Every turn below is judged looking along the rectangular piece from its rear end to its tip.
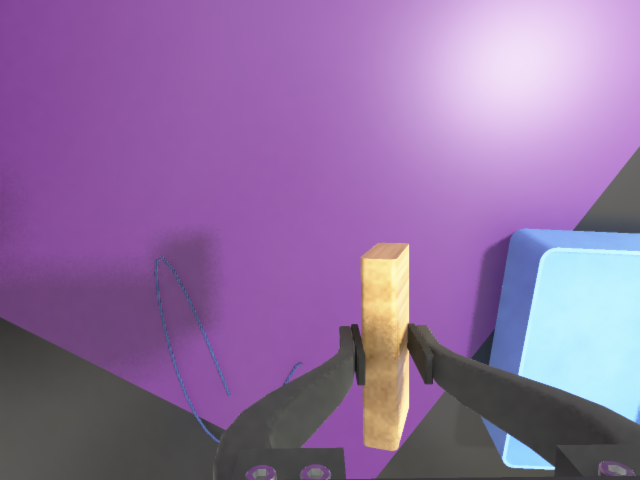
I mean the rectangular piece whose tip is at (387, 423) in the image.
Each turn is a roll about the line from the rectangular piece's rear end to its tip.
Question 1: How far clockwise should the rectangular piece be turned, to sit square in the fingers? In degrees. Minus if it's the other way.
-19
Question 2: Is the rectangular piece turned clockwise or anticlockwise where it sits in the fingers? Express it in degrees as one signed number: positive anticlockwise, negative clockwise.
-19
